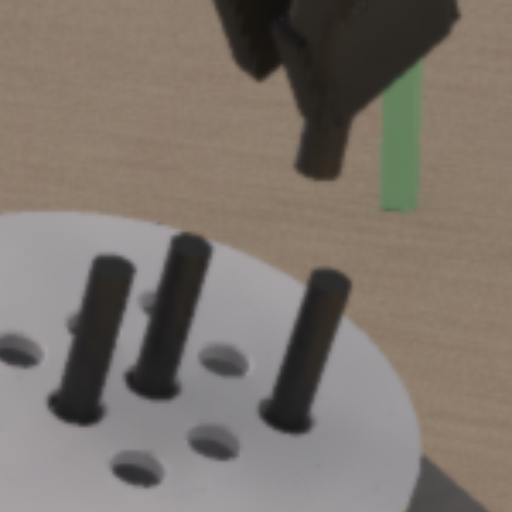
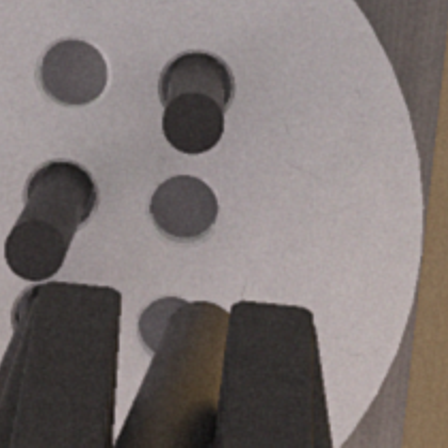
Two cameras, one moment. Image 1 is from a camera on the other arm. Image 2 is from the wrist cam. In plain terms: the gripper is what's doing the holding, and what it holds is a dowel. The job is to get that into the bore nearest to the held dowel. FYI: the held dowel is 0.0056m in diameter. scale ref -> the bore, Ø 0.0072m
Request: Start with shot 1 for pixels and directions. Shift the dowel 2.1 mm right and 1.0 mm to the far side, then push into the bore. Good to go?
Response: Not yet. That move goes the wrong way. Swing the dowel's rear end 4° right and 4° to the near side, pivoting on its tip. Shift the dowel 2.1 mm left and 1.0 mm to the far side. Then guide it straight in.
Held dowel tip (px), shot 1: x=317, y=169
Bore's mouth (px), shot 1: x=214, y=440
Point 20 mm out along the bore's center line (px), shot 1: x=253, y=315
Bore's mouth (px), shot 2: x=183, y=210
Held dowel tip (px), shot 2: x=202, y=337
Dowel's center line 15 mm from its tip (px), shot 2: x=177, y=407
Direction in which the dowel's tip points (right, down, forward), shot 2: [0.13, -0.03, 0.99]
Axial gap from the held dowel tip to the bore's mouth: 43.0 mm
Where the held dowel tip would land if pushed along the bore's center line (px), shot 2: x=206, y=207
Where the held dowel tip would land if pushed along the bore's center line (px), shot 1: x=228, y=449
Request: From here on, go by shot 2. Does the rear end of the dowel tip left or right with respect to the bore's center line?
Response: Left
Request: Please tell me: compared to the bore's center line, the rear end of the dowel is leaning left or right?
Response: Left
